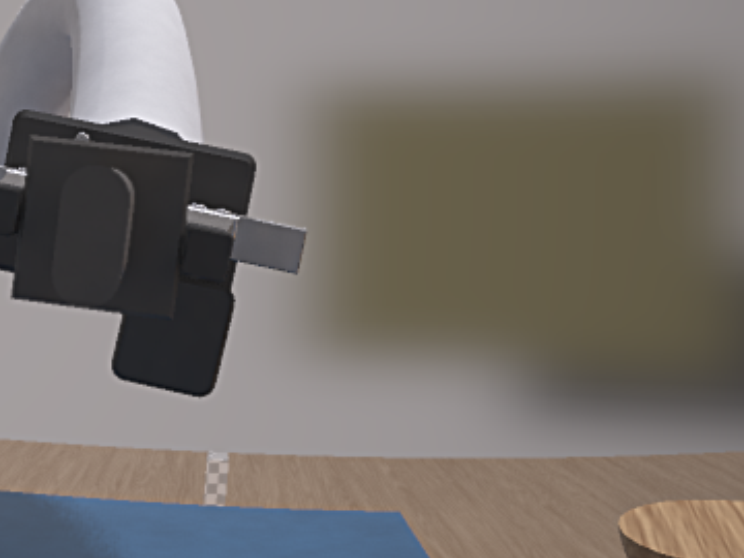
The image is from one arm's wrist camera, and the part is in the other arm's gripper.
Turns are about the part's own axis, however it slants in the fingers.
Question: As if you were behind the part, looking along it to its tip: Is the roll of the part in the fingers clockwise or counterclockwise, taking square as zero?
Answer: Clockwise
